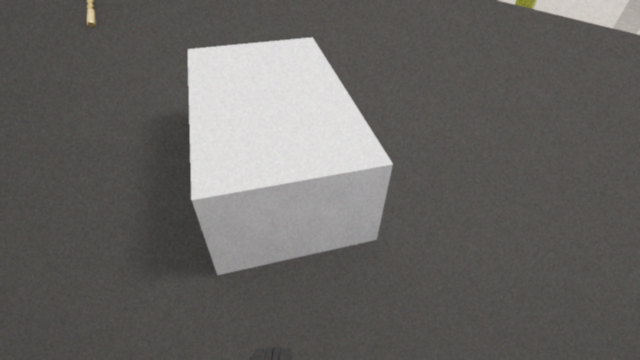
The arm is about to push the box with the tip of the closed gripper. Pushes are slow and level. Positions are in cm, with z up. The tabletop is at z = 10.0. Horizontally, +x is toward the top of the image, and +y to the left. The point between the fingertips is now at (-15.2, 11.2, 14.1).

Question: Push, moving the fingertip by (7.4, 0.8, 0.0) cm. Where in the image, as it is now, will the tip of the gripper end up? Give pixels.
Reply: (271, 168)

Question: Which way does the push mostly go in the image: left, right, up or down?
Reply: up

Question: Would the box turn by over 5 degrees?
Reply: No.
